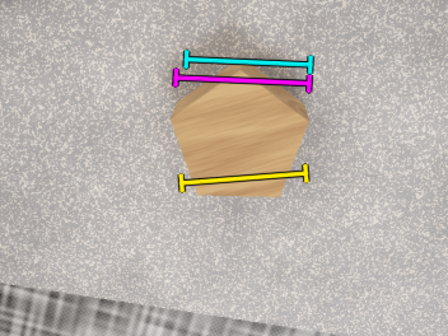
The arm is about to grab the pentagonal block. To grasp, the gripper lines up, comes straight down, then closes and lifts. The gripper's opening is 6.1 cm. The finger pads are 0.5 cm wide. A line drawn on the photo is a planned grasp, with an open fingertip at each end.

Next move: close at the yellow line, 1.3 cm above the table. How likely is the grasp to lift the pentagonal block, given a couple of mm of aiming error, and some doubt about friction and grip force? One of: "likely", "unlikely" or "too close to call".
likely
